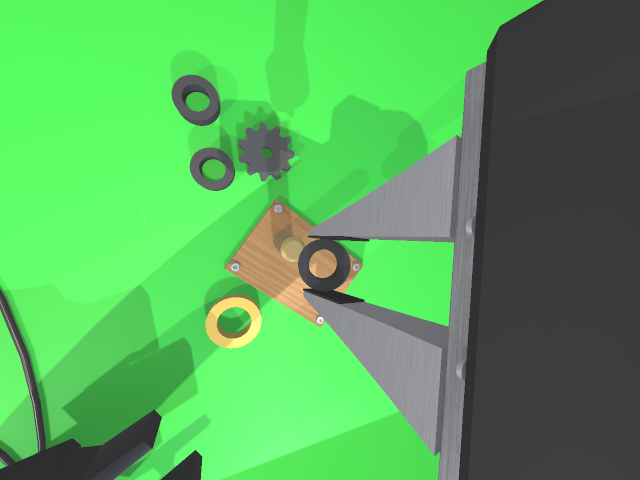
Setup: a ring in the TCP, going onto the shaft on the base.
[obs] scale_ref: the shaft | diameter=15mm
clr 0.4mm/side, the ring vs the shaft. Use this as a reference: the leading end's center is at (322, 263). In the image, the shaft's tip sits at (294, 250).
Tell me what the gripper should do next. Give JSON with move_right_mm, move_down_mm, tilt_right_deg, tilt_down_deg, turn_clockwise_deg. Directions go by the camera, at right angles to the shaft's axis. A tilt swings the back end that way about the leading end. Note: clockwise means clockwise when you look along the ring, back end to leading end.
{"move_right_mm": -13.4, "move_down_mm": -6.2, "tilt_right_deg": 11, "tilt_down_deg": 7, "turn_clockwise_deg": 0}
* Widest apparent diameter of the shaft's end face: 19 px
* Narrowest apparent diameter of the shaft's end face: 18 px
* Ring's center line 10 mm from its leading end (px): (324, 264)
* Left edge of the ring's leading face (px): (298, 264)
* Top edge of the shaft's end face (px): (293, 240)
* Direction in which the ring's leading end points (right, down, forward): [-0.09, 0.02, 1.00]
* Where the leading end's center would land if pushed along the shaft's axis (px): (316, 259)
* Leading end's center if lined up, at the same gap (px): (298, 253)
